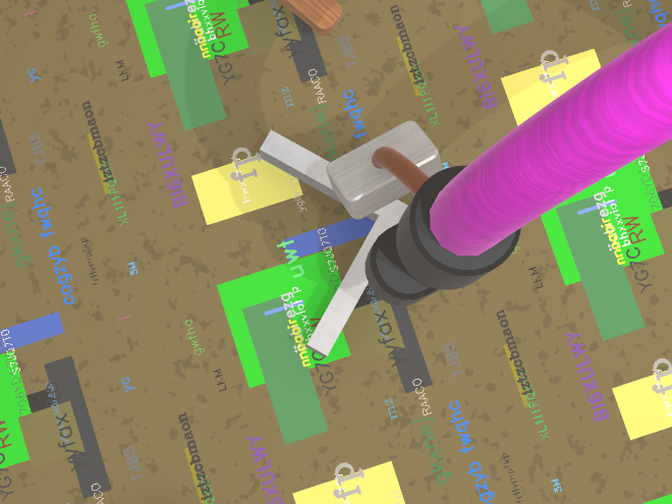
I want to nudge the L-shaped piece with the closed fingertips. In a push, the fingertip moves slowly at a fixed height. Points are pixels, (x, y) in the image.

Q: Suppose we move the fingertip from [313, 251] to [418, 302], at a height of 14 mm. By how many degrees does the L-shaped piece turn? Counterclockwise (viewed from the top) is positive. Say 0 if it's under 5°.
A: 25
